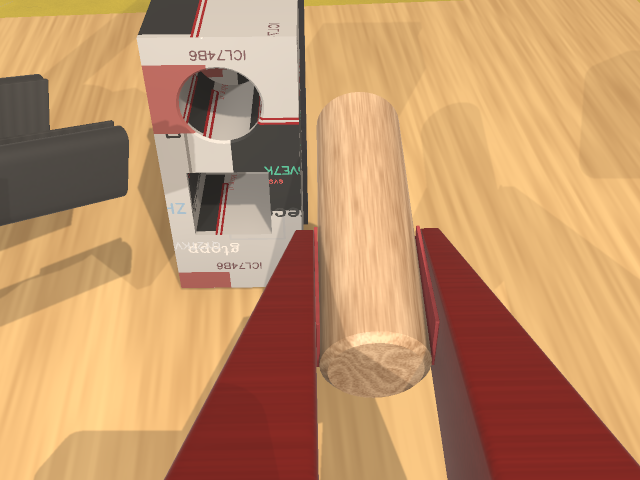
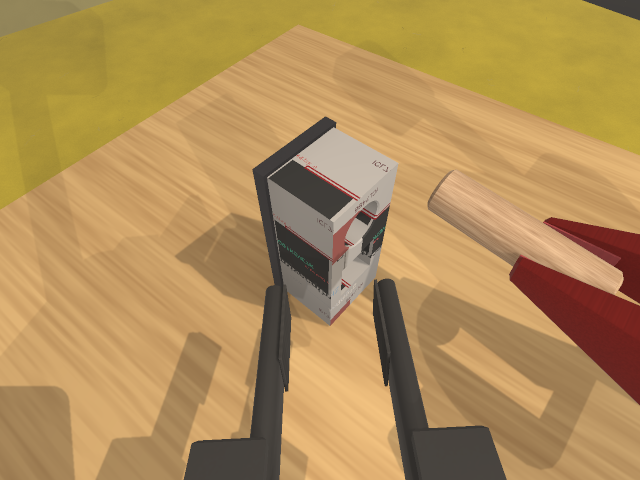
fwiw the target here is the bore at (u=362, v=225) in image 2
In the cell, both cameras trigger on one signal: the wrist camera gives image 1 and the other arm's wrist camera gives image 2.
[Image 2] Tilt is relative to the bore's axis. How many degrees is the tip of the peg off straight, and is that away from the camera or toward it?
4°, toward the camera
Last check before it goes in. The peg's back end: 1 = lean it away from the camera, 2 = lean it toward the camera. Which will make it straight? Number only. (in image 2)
2
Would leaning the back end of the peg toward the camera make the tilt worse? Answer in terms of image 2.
No
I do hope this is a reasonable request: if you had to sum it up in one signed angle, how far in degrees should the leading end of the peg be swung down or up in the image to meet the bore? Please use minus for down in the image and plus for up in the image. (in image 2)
-3°
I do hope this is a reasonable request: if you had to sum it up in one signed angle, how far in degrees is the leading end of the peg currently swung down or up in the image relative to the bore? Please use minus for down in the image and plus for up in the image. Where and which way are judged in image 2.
+3°
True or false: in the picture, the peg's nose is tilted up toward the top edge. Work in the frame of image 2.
True
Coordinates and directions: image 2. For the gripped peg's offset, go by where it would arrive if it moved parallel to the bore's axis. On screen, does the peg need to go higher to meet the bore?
No
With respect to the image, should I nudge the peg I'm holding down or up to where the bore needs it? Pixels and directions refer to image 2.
down
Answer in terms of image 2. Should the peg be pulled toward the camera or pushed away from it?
pulled
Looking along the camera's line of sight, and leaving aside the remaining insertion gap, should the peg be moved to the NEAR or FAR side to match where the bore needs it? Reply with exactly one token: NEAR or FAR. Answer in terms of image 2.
NEAR
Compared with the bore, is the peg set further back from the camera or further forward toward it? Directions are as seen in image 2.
Further back
